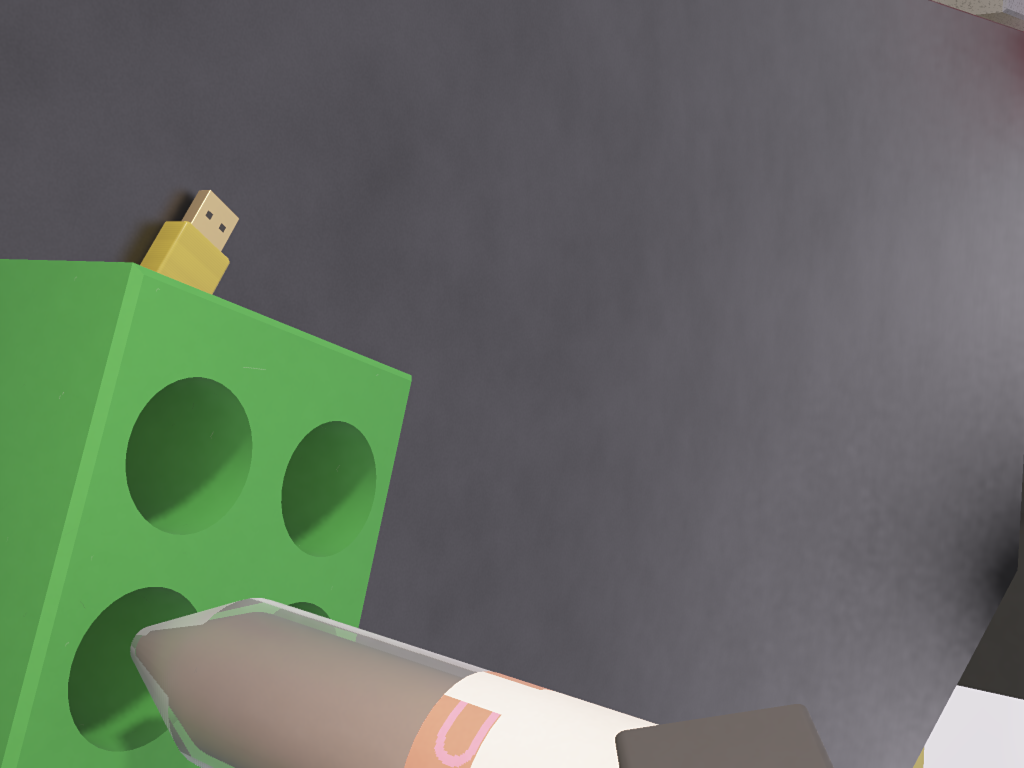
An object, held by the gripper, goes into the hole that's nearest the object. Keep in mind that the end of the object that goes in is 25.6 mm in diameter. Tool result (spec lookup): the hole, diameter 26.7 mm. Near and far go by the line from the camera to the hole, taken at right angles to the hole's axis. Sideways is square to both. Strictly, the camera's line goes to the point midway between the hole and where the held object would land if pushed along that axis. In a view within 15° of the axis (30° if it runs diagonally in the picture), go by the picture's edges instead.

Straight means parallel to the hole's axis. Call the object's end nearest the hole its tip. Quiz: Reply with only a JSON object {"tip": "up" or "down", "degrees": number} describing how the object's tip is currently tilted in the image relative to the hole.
{"tip": "up", "degrees": 2}
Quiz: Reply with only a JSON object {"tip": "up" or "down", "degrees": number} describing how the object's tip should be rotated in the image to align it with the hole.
{"tip": "down", "degrees": 2}
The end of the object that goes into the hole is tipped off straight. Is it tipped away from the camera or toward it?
away
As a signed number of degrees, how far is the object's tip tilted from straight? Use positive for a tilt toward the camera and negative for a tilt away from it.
-2°
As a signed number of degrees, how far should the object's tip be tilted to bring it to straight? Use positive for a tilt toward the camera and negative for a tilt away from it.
+2°
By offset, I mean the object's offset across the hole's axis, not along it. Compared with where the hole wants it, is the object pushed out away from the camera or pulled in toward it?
Pulled in
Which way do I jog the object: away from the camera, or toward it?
away
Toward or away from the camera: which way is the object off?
Toward the camera
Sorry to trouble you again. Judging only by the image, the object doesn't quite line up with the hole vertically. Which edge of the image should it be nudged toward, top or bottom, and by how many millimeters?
Bottom, 3.6 mm
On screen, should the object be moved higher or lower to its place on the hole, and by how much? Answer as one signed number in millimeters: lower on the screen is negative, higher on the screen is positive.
-3.6 mm
